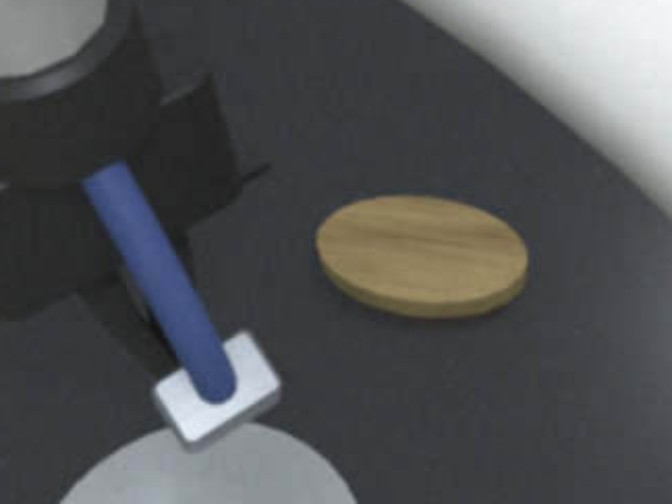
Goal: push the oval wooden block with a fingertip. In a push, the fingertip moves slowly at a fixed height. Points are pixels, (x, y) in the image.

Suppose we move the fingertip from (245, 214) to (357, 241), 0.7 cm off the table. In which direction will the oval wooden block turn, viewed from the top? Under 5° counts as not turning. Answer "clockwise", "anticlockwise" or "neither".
neither
